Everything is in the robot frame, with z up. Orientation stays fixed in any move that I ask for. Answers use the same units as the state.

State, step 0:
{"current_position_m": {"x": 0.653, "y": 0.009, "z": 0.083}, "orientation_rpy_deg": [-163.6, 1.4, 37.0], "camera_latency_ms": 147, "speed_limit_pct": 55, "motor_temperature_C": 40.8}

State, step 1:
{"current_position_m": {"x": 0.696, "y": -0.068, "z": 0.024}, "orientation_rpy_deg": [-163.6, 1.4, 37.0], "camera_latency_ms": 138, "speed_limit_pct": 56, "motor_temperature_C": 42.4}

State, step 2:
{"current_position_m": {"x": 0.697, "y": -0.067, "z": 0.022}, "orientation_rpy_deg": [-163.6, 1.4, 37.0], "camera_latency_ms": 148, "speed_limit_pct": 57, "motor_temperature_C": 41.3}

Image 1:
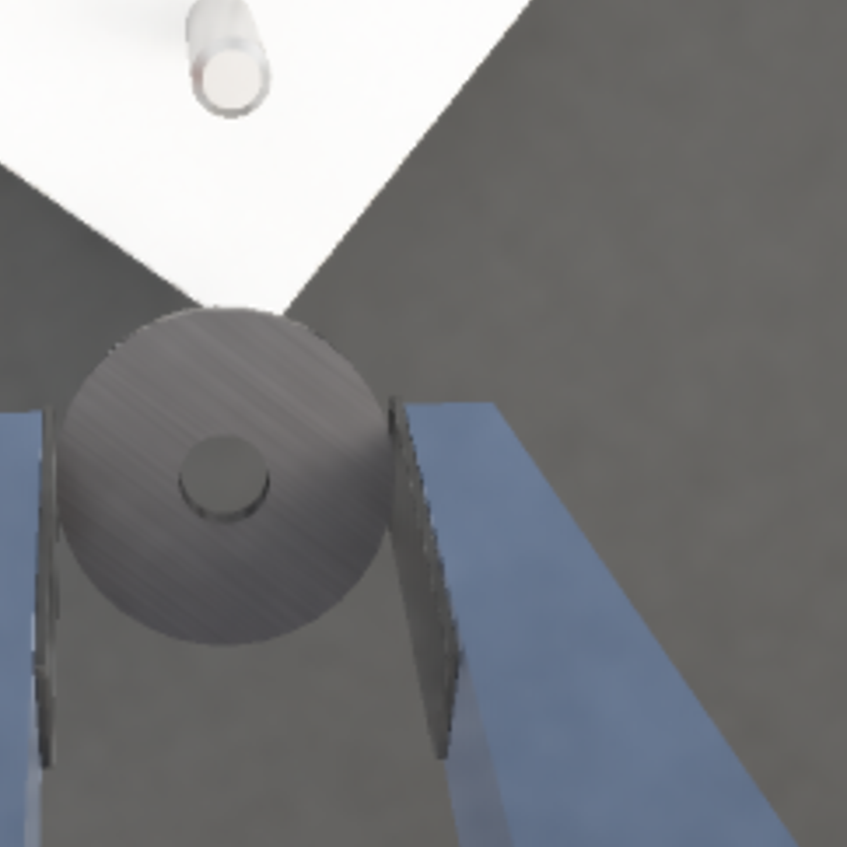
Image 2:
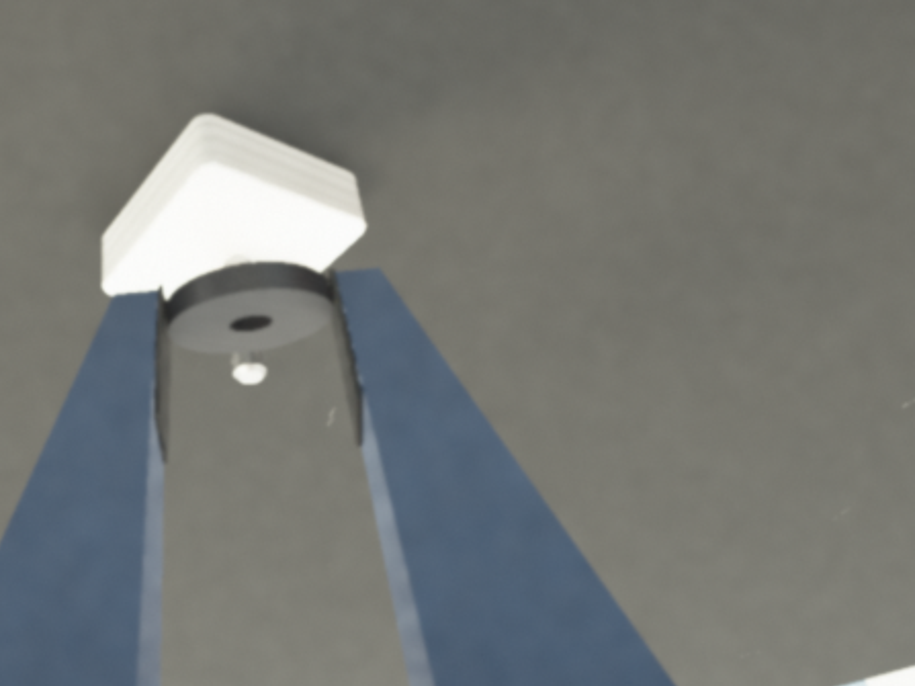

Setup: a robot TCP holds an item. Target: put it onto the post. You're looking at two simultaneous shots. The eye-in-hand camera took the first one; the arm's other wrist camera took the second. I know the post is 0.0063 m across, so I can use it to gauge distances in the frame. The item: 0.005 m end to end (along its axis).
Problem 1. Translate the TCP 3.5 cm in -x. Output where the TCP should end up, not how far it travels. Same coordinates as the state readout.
{"x": 0.662, "y": -0.067, "z": 0.022}
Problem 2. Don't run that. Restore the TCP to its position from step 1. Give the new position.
{"x": 0.696, "y": -0.068, "z": 0.024}
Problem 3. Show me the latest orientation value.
[-163.6, 1.4, 37.0]
